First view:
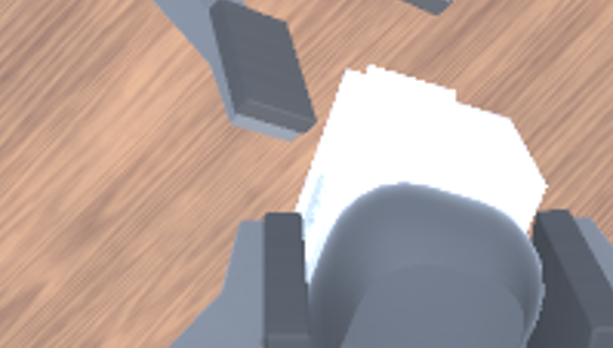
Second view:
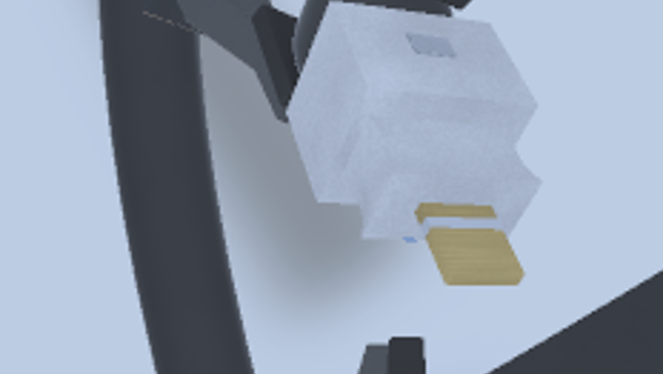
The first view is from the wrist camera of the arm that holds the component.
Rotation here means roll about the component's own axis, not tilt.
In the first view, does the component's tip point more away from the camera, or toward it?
away

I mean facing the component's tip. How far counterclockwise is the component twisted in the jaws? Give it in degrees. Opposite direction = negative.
17
